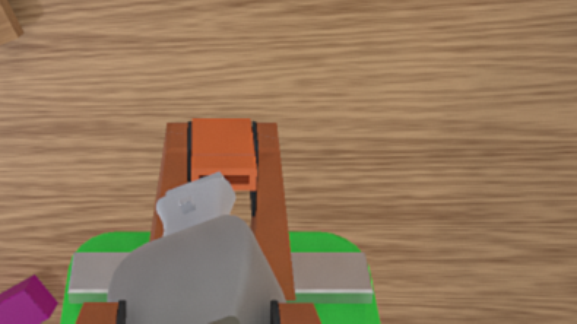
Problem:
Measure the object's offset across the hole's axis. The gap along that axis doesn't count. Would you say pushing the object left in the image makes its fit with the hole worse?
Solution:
Yes
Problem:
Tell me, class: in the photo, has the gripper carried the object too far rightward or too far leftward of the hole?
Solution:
It has carried it too far leftward.
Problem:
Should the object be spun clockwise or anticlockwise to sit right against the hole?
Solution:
clockwise
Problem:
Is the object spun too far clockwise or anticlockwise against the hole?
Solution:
anticlockwise
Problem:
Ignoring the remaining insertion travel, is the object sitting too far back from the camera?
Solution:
No.
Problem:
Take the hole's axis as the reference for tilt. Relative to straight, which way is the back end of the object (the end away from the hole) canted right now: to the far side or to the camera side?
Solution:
Far side
